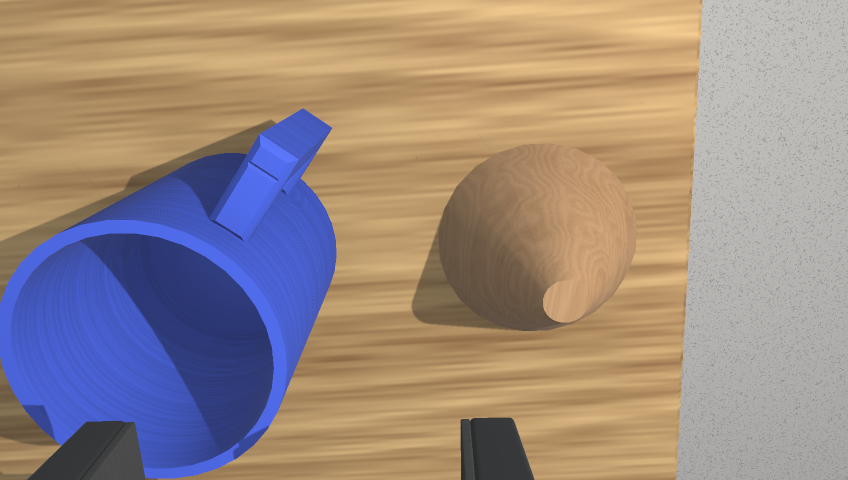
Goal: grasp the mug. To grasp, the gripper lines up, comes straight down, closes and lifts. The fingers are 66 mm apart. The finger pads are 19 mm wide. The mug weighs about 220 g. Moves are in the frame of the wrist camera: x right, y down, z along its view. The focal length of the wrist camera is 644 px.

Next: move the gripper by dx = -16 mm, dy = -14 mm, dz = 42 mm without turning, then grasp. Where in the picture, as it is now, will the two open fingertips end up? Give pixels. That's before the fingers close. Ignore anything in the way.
(149, 356) and (391, 353)

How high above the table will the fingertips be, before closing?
89 mm

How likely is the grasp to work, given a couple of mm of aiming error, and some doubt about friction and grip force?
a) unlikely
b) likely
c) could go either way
c

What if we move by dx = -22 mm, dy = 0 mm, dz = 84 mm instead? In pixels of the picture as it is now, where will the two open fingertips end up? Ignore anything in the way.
(185, 375) and (380, 373)
